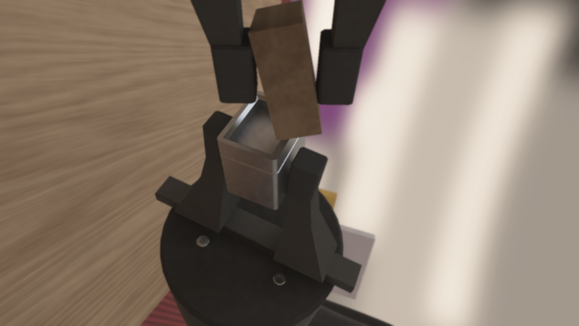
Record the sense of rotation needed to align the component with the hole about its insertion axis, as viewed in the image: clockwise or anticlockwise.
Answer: clockwise
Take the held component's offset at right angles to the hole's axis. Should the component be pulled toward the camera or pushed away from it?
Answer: pushed
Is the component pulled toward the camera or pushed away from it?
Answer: pulled
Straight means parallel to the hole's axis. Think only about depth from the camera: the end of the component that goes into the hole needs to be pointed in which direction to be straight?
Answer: Away from the camera
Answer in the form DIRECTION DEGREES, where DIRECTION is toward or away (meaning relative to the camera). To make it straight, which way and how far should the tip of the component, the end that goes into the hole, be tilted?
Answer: away 13
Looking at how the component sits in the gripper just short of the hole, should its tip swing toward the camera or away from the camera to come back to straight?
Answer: Its tip should swing 13° away from the camera.
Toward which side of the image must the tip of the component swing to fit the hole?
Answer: Left
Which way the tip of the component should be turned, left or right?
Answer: It should be turned to the left.
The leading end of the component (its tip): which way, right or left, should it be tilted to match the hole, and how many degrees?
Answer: Left, 12°
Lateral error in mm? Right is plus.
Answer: 9.3 mm
